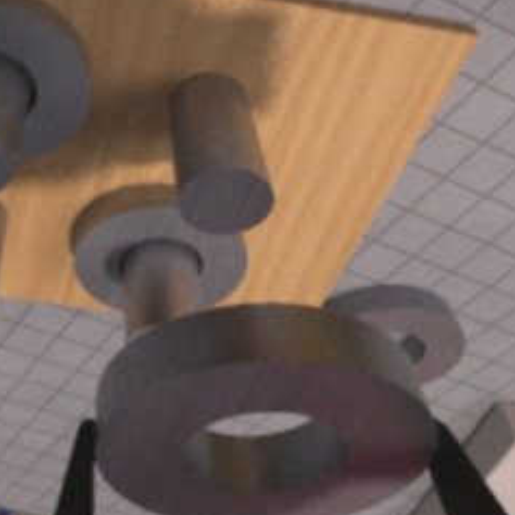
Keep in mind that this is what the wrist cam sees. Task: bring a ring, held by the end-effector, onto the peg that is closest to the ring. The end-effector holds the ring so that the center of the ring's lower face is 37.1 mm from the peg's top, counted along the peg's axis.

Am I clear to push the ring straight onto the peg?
Yes. It's lined up and straight, so push it straight on.

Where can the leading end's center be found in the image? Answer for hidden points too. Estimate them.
(253, 396)

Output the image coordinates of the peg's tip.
(225, 202)

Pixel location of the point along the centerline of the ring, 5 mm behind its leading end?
(259, 433)

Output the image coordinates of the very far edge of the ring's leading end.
(266, 471)

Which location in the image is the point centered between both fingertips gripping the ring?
(258, 429)

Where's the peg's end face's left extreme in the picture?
(177, 208)

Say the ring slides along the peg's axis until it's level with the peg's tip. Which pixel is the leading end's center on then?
(220, 202)

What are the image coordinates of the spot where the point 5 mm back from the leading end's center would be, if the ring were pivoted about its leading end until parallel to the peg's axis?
(259, 433)
